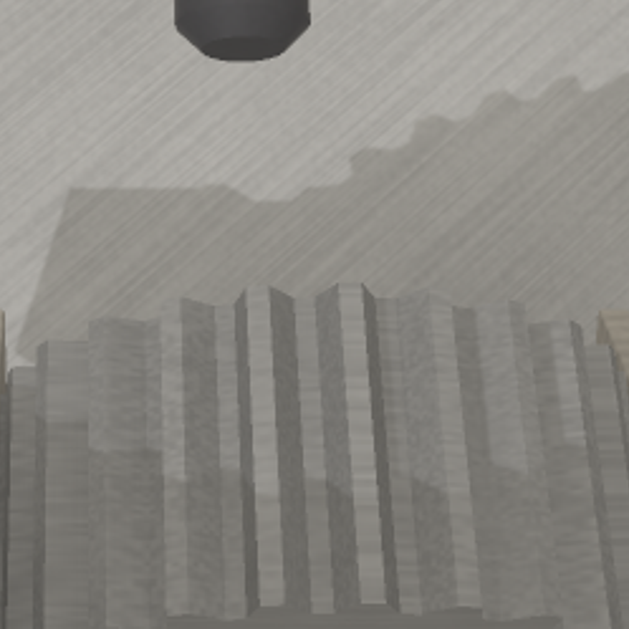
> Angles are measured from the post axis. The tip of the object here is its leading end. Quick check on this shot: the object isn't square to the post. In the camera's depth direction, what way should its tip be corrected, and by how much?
Toward the camera, 11°
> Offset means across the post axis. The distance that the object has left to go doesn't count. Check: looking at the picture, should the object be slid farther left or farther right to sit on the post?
Farther left
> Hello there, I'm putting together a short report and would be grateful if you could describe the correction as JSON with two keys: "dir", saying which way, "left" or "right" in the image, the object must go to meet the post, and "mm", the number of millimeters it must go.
{"dir": "left", "mm": 4.1}
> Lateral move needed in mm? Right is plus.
-4.1 mm
